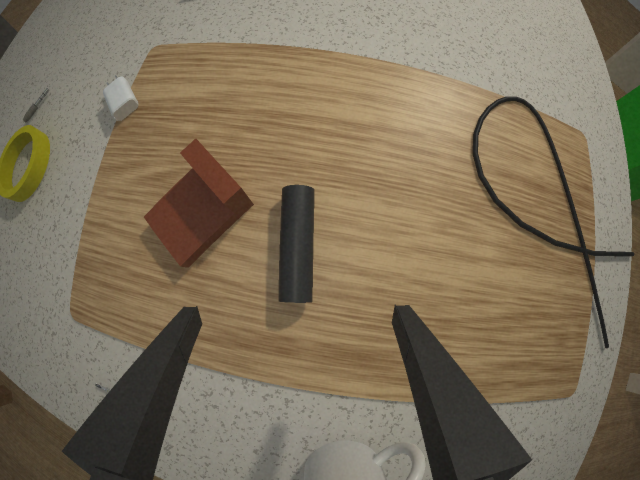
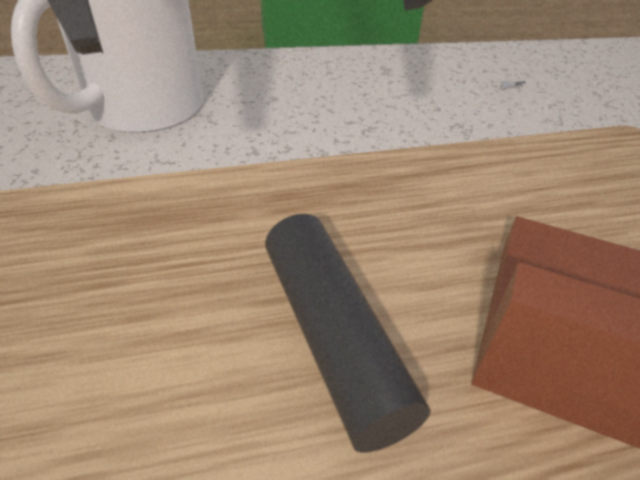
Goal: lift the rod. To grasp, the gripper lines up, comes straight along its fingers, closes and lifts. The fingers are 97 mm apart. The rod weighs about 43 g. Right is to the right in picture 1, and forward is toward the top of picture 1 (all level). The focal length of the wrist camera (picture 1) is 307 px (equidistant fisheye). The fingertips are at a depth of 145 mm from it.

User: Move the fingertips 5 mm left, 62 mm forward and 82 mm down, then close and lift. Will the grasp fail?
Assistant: No
